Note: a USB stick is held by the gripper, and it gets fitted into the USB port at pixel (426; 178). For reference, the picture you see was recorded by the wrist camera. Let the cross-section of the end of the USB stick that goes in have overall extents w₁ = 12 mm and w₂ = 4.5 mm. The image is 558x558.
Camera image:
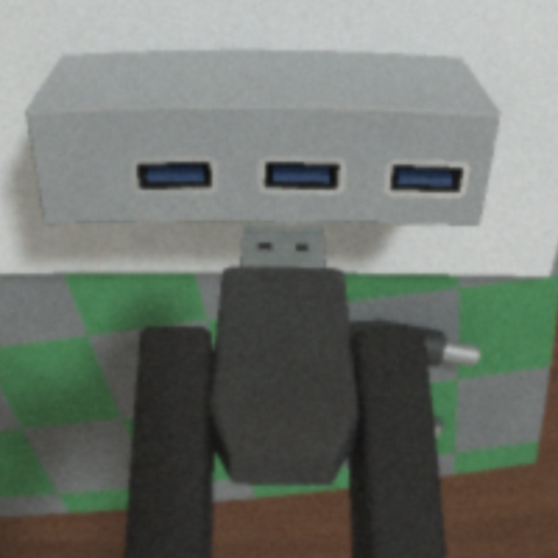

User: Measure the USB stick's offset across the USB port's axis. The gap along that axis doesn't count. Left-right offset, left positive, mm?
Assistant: 25 mm

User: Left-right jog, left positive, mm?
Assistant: -25 mm

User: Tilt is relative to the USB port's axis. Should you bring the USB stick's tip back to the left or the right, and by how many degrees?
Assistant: The left, 2°
